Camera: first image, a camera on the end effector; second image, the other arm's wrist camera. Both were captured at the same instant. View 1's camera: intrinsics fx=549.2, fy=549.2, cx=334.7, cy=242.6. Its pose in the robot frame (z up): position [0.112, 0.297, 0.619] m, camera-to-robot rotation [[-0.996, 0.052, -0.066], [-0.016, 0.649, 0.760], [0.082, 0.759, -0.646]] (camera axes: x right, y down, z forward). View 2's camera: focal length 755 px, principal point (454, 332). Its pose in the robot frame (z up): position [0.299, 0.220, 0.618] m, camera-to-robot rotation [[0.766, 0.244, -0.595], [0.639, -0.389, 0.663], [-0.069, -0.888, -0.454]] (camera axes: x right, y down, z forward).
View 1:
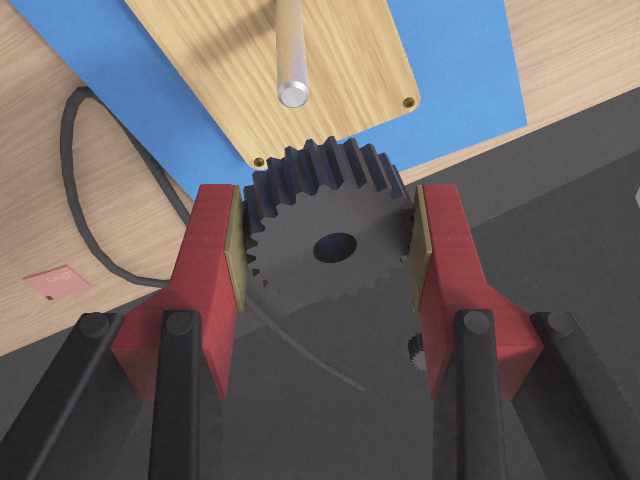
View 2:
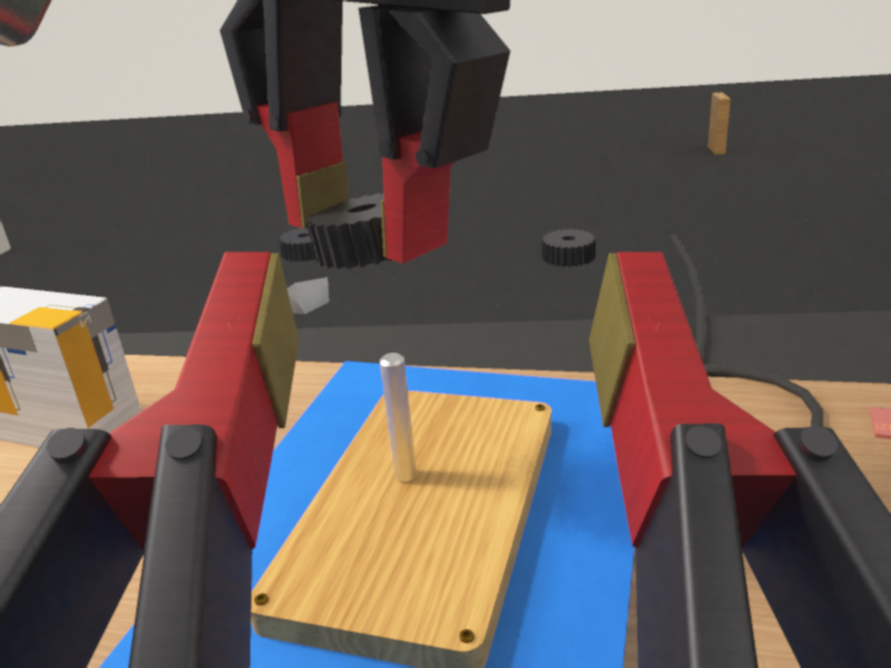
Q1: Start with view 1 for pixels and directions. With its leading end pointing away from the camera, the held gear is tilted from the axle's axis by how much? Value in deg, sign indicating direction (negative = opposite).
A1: 1.2
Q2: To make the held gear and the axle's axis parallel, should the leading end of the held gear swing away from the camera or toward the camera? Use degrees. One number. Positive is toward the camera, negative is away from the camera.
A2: 1.2
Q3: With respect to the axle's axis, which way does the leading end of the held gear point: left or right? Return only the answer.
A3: left
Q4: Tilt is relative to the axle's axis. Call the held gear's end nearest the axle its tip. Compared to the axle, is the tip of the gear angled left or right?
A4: Left.
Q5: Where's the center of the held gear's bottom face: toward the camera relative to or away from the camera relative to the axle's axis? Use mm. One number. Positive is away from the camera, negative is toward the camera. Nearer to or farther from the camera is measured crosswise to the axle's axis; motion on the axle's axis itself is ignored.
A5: 2.4
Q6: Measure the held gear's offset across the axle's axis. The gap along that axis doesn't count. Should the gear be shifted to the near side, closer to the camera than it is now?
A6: Yes
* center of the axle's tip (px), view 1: (293, 97)
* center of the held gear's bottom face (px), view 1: (321, 203)
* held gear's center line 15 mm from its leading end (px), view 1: (334, 247)
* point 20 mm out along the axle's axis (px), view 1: (295, 140)
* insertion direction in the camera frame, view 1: [-0.08, -0.76, 0.65]
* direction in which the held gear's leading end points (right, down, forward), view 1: [-0.21, -0.73, 0.65]
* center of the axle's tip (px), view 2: (391, 357)
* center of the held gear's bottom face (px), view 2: (372, 249)
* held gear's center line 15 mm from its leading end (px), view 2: (362, 209)
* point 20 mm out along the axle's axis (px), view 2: (385, 310)
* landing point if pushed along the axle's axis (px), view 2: (385, 351)
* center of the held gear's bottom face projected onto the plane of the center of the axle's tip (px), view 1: (312, 102)
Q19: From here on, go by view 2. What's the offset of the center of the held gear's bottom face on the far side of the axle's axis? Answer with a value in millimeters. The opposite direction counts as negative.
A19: 5.6
